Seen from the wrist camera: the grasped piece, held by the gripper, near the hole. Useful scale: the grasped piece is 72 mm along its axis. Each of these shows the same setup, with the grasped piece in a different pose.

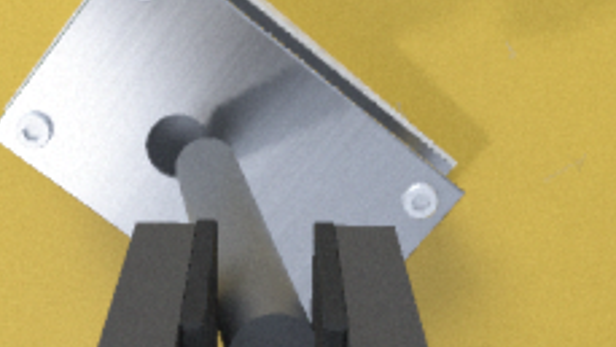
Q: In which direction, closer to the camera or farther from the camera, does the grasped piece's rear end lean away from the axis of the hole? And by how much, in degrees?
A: Closer, 2°
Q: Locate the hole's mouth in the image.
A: (178, 146)
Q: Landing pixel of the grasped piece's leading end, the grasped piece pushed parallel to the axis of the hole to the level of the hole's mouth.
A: (210, 148)

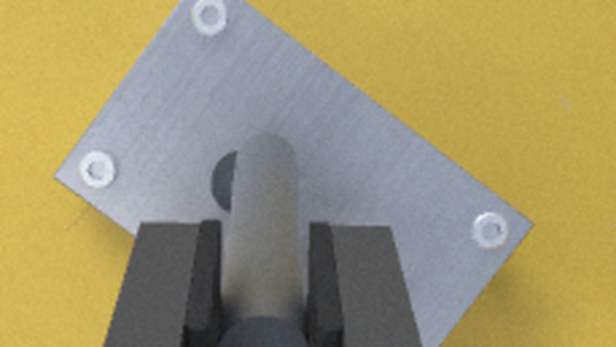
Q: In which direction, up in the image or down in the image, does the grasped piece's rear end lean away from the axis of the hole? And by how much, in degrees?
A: Down, 15°
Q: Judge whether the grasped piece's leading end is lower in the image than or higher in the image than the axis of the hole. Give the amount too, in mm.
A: Higher, 3 mm
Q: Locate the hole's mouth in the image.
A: (244, 183)
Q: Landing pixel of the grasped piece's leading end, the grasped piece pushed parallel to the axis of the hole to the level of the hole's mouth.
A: (266, 162)

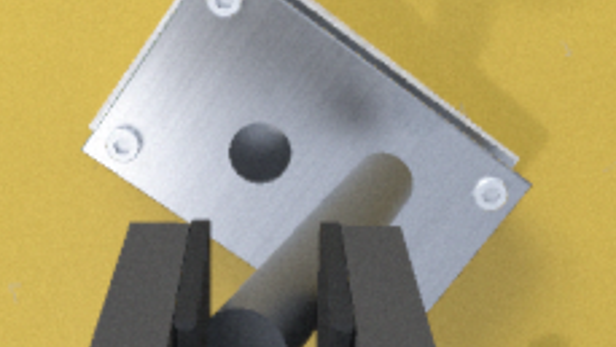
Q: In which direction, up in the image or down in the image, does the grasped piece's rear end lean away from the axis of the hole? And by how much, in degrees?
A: 0°
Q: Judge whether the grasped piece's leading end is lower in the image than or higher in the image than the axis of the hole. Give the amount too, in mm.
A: Higher, 1 mm
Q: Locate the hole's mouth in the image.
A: (260, 153)
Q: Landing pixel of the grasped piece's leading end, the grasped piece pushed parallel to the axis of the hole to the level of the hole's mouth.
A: (370, 145)

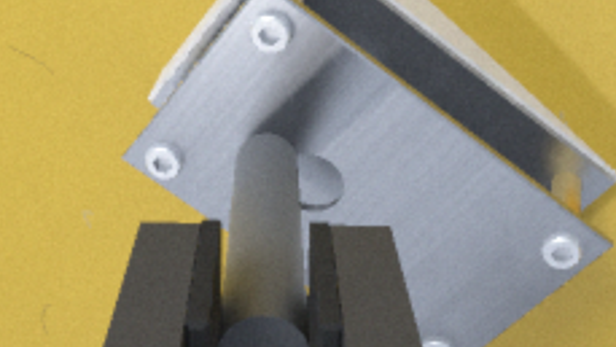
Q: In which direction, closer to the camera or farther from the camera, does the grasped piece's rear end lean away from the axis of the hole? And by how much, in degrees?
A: Closer, 21°
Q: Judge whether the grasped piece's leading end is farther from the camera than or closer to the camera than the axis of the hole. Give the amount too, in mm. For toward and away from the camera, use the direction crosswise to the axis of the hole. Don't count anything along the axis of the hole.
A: Closer, 2 mm
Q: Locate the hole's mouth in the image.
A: (310, 183)
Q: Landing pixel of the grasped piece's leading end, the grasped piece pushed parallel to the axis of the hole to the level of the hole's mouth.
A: (269, 155)
